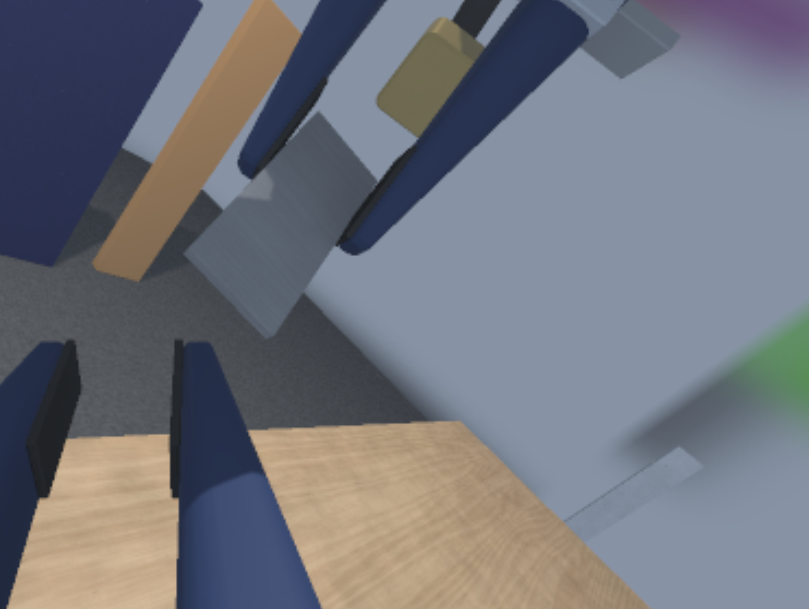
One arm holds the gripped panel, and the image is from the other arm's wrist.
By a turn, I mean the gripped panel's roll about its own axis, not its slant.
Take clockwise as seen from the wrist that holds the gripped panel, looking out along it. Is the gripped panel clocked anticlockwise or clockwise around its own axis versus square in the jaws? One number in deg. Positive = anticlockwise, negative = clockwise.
+12.1
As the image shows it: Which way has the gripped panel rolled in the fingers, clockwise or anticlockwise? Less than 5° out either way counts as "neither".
Clockwise
